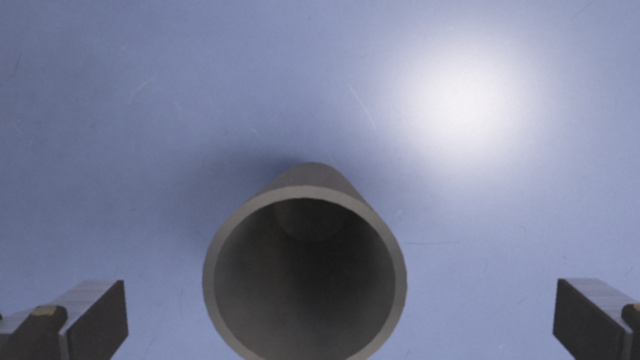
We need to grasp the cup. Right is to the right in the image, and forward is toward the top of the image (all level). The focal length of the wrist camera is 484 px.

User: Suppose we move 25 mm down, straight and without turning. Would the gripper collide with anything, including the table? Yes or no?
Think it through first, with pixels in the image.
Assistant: Path of the gripper's tip: (339, 306) to (337, 269)
Height above the table: 117 mm to 92 mm
Nothing is in the way.
Answer: No
